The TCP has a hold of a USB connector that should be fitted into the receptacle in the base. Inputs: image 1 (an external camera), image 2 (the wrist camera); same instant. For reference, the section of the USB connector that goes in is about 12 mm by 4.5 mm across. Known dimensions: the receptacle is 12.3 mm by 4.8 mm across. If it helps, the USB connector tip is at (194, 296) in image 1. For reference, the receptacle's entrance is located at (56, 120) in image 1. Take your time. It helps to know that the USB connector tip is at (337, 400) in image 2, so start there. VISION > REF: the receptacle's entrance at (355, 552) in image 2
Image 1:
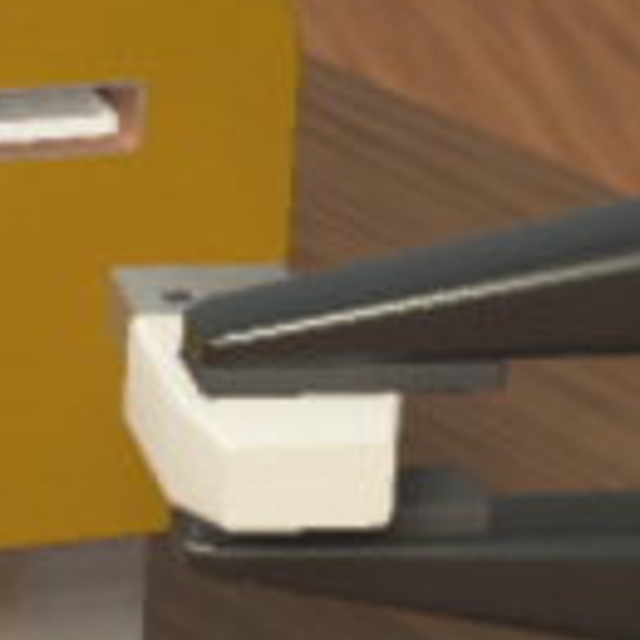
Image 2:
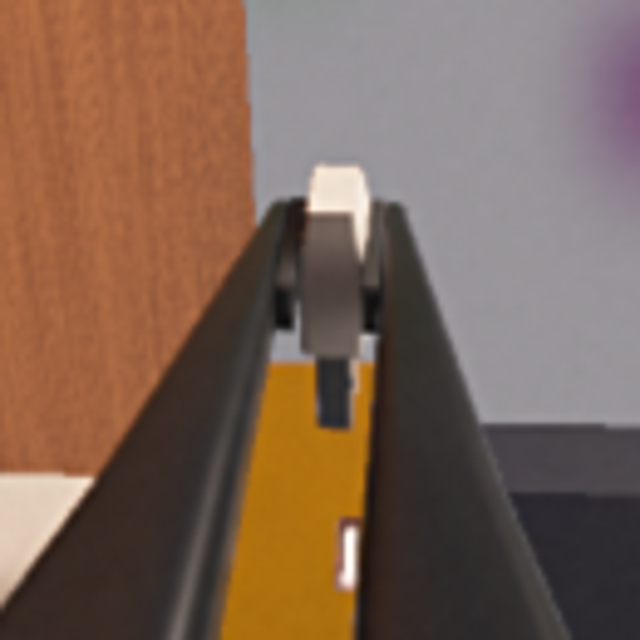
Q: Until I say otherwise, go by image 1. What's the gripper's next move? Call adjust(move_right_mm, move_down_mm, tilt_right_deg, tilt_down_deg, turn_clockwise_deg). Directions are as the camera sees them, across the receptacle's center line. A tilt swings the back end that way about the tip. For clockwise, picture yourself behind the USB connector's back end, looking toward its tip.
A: adjust(0.0, -1.8, 7, 1, -1)
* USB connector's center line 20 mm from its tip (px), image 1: (264, 412)
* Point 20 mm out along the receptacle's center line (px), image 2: (352, 453)
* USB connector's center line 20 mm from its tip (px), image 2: (335, 270)
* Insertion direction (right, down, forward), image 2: [0.00, 0.81, 0.59]
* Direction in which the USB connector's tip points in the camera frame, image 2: [-0.01, 0.87, 0.49]
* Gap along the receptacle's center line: 29.9 mm
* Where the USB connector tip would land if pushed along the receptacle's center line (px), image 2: (342, 552)
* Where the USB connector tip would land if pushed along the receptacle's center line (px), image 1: (56, 144)
